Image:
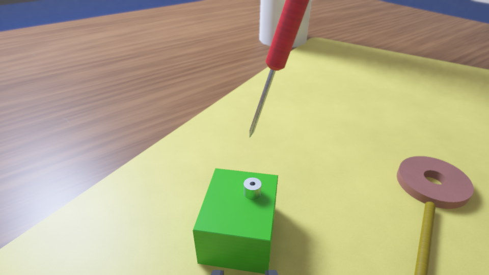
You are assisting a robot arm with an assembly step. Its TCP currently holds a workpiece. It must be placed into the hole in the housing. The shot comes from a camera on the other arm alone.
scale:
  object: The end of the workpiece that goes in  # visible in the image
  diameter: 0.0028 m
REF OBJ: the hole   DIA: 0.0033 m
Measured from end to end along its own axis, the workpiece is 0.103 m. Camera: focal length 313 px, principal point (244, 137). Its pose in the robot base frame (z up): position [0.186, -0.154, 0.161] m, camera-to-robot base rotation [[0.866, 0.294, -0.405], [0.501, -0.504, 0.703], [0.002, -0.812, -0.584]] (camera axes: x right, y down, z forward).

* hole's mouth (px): (252, 183)
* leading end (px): (249, 137)
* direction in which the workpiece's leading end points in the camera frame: [-0.28, 0.82, 0.50]
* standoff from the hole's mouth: 27.6 mm
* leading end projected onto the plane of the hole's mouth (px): (249, 176)
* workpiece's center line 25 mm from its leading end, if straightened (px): (250, 95)
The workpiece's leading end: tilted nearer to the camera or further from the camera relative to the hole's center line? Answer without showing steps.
nearer
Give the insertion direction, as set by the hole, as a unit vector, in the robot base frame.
[0.00, 0.00, -1.00]
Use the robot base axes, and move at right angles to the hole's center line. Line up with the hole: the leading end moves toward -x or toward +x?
+x
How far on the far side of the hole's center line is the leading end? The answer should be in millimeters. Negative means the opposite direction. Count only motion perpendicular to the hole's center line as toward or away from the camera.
+5.9
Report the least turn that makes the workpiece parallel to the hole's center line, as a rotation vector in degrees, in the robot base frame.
[12, -12, 0]
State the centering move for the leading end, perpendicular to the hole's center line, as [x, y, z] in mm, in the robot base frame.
[4.7, -4.2, 0.0]
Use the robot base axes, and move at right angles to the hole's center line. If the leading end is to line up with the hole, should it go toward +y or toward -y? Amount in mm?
4.2 mm -y
